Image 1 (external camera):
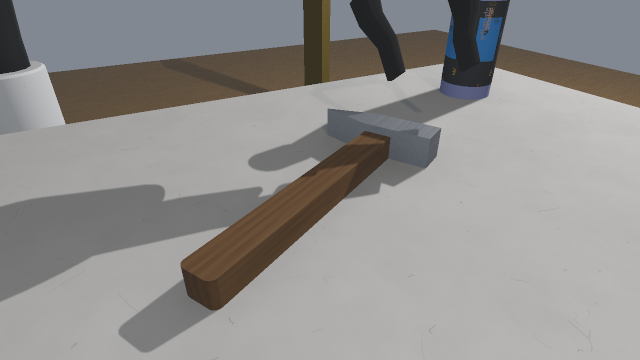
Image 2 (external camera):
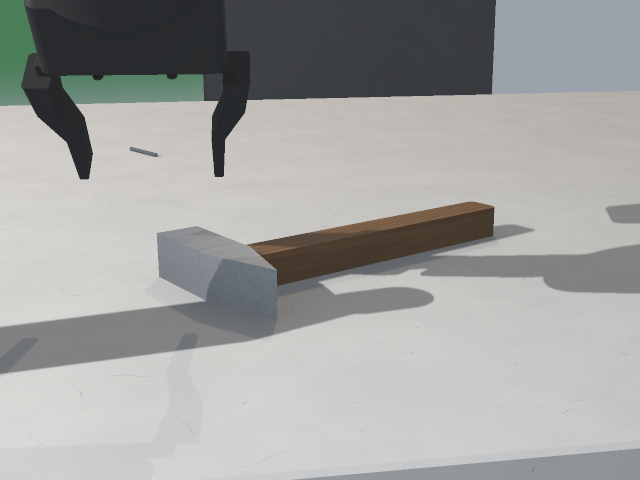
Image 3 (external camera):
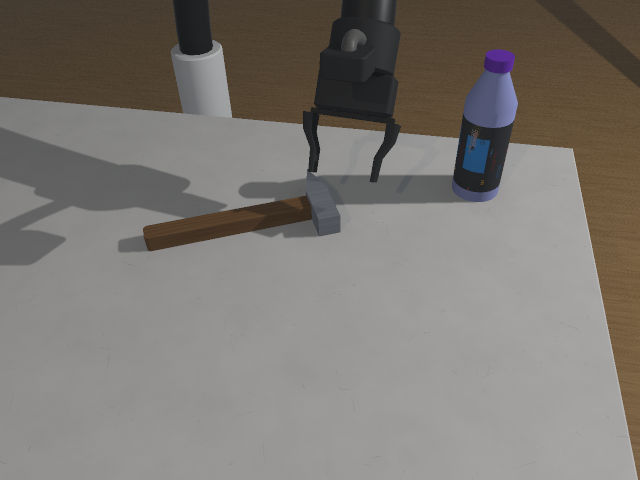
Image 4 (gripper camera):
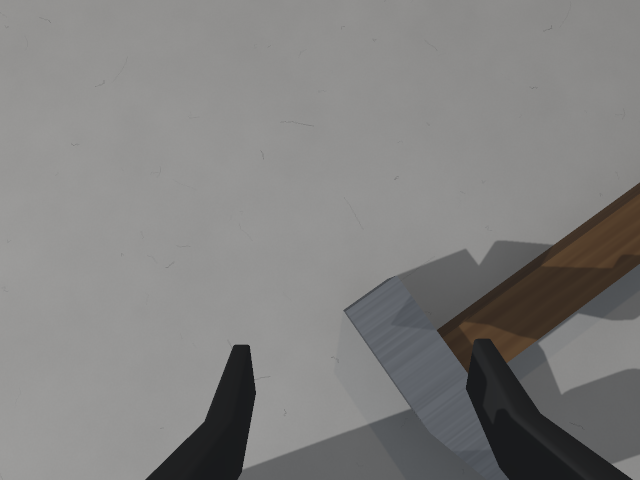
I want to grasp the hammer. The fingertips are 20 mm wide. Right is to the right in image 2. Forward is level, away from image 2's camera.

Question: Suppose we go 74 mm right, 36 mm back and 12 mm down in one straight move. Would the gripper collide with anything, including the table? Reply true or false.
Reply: false
